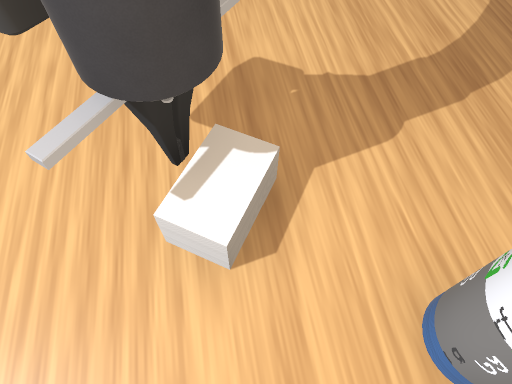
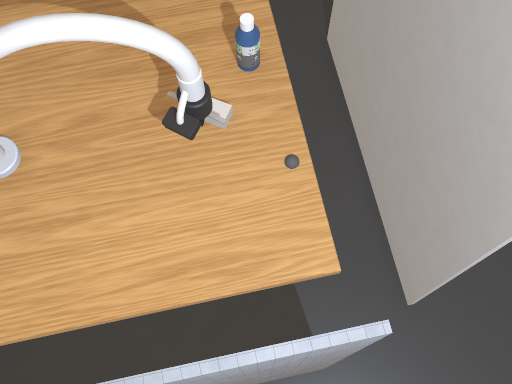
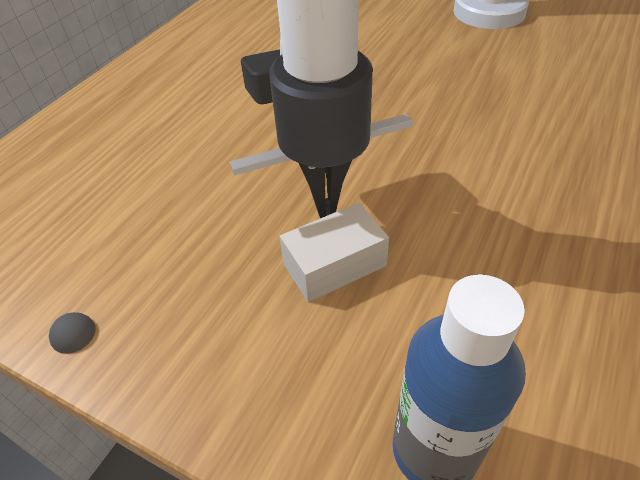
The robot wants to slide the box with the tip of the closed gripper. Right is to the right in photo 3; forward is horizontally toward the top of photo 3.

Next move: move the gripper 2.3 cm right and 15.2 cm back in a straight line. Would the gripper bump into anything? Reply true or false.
true
